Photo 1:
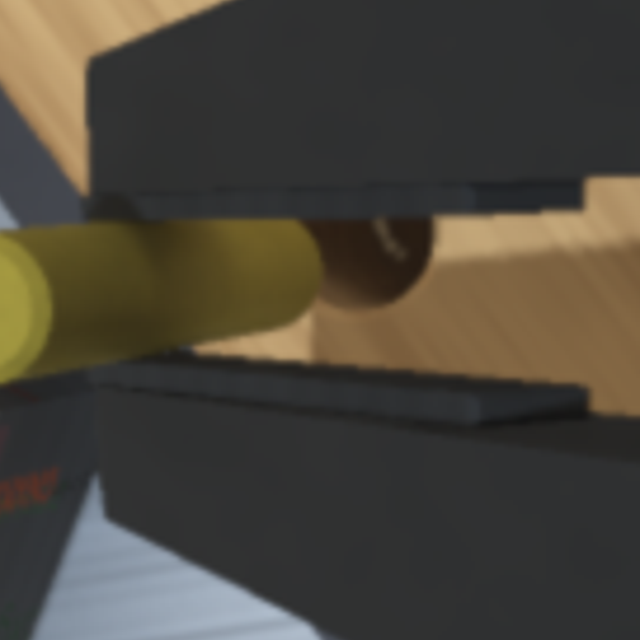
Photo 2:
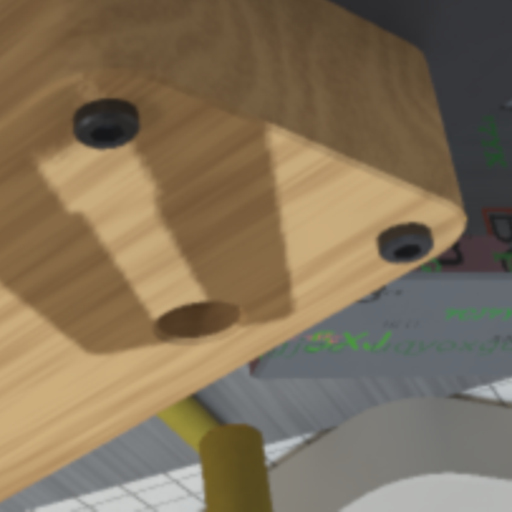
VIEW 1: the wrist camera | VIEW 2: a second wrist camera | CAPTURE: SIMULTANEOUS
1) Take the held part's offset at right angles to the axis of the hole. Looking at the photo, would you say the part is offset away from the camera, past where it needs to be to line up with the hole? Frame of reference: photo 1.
Yes
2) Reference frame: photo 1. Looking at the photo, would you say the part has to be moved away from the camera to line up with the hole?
No
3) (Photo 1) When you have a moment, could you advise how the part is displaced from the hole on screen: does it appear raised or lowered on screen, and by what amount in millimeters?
Lowered, 1 mm
